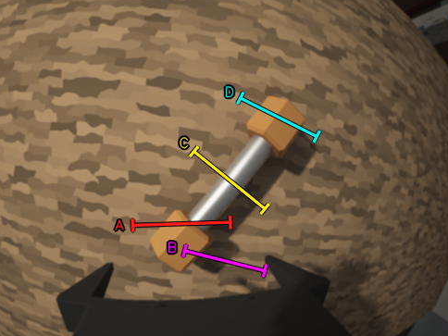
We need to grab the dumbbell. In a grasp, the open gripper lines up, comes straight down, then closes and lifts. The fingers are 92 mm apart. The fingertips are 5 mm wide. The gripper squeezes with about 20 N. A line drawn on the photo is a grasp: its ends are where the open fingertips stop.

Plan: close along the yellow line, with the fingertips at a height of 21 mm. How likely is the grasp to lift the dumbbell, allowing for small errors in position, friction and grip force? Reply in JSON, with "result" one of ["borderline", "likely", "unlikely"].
{"result": "likely"}
